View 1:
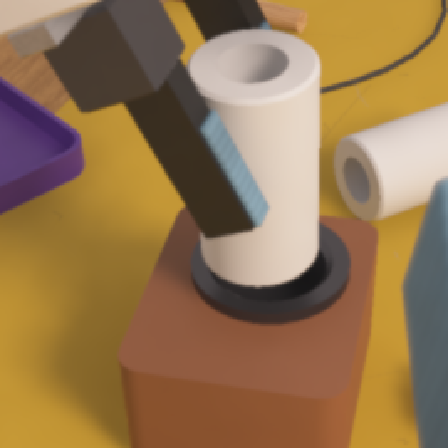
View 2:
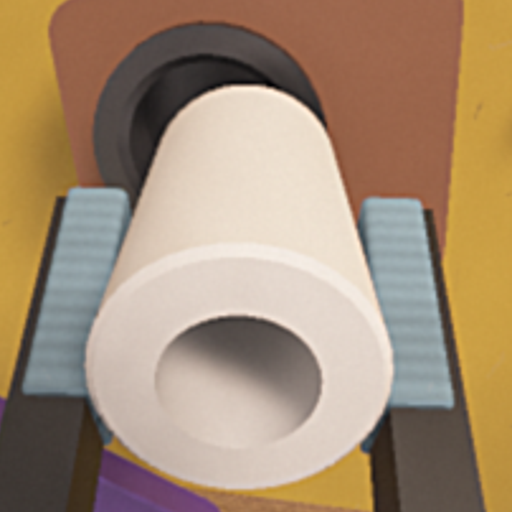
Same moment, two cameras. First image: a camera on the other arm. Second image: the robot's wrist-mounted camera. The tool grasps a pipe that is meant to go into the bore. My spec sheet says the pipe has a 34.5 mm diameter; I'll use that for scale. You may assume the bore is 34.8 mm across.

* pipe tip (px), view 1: [259, 245]
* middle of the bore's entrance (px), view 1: [270, 259]
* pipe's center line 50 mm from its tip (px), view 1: [254, 104]
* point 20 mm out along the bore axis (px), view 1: [269, 208]
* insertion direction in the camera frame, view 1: [0.05, 0.75, 0.66]
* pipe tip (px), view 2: [245, 176]
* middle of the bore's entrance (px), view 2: [209, 149]
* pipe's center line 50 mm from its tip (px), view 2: [240, 320]
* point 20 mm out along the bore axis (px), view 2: [196, 186]
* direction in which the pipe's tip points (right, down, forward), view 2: [0.02, -0.50, 0.87]
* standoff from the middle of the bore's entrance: 12 mm
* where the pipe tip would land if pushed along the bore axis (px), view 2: [249, 154]
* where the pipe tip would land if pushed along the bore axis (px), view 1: [260, 276]
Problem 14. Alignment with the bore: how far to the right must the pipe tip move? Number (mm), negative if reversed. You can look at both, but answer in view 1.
+3
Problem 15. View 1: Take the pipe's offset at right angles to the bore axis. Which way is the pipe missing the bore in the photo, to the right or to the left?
It's missing it to the left.
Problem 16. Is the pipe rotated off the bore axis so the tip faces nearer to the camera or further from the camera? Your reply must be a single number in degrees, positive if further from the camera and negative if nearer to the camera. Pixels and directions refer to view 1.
+3.1
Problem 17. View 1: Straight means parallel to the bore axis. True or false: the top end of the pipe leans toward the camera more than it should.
True
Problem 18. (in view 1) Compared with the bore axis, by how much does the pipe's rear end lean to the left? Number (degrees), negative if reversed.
+1.1
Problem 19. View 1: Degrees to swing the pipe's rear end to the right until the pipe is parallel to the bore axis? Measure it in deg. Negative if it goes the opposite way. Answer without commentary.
+1.1
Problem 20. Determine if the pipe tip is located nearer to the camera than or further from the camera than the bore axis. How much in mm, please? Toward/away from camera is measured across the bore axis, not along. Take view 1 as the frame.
nearer, 8 mm
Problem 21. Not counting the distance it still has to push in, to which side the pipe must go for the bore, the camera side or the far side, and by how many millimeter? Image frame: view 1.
To the far side, 8 mm.
